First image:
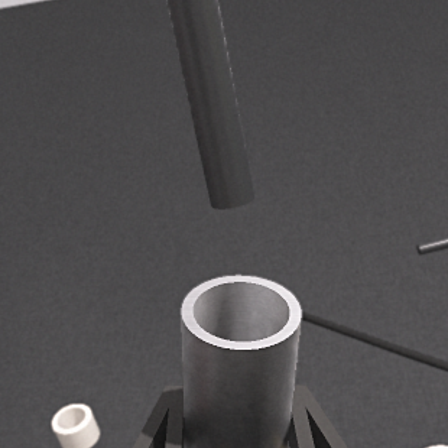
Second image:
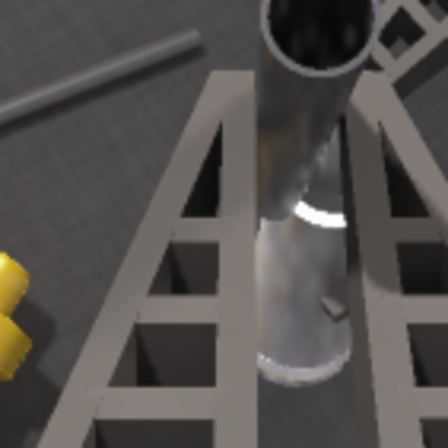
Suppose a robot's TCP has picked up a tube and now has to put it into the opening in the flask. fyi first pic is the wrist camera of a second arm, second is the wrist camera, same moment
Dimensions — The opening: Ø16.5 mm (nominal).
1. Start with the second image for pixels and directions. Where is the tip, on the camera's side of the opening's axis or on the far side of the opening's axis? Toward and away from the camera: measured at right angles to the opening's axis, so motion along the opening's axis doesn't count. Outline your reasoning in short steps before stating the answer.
The second image: tip at (274, 194), opening at (334, 166)
The first image: tip at (232, 201), opening at (241, 310)
Let g be the gap along the axis, d the offset away from the second image's camera, and s the offset to the right in the second image
s ≈ -8.2 mm
In the second image it looks -6.3 mm out along the axis: 0.4 g + 0.92 d + 0.03 s = -6.3
In the first image it looks 18.9 mm out along the axis: 0.79 g - 0.45 d - 0.42 s = 18.9
Solving: g = 12.7 mm, d = -12.1 mm
Answer: camera's side

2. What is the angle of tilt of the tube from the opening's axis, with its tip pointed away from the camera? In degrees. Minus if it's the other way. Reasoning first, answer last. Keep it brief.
Tip at (274, 194)
50 mm back along its center line: (282, 163)
If it were straight, that would be at (300, 43)
The difference has a component of 112.9 px towards the camera
At about 7.37 px/mm, that's 112.9 / 7.37 = 15.3 mm
Its rear end leans asin(15.3 / 50) = 18° that way, so its tip points away from the camera
Answer: 18

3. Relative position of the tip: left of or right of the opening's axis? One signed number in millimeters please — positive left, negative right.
8.2

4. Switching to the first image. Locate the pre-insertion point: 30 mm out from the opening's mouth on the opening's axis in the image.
(247, 147)

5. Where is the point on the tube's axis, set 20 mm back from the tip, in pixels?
(209, 83)

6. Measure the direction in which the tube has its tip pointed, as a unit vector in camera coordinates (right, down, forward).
[0.19, 0.88, 0.45]

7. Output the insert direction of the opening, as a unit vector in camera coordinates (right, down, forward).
[-0.03, 0.77, 0.64]

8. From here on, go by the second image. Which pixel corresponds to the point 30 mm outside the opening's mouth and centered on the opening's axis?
(353, 84)

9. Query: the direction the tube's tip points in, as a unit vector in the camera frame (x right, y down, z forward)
[-0.04, 0.22, 0.97]

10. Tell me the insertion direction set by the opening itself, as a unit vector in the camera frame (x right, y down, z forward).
[-0.09, 0.51, 0.86]

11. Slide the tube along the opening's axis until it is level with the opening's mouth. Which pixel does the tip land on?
(269, 225)

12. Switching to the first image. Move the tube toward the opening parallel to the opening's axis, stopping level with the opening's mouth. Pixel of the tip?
(231, 261)

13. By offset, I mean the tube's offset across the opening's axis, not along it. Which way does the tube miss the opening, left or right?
left

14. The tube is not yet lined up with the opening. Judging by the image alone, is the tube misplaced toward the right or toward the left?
Toward the left
